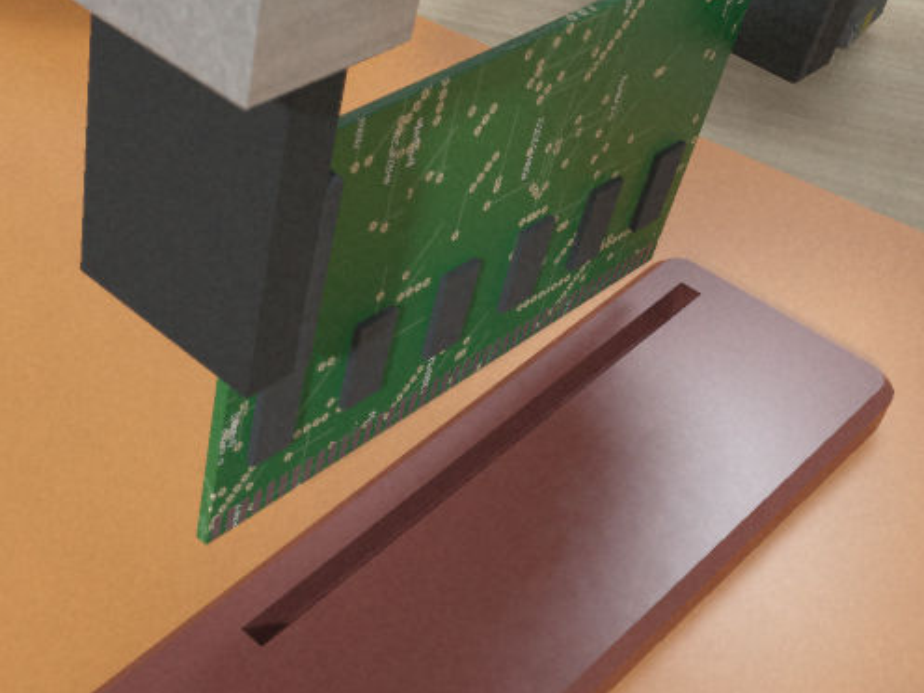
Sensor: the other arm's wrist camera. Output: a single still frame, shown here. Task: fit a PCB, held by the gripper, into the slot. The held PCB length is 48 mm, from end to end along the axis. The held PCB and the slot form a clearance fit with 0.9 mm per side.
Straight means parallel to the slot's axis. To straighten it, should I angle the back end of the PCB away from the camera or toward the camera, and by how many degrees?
Toward the camera, 5.4 degrees

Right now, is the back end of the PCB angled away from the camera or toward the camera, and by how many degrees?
Away from the camera, 5.4 degrees

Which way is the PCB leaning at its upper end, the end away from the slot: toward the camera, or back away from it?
Back away from it

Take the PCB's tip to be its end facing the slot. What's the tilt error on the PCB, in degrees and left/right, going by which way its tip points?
3.9° left

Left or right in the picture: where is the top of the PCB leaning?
Right

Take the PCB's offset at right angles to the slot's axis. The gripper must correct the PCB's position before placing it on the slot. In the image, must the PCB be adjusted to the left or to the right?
To the right
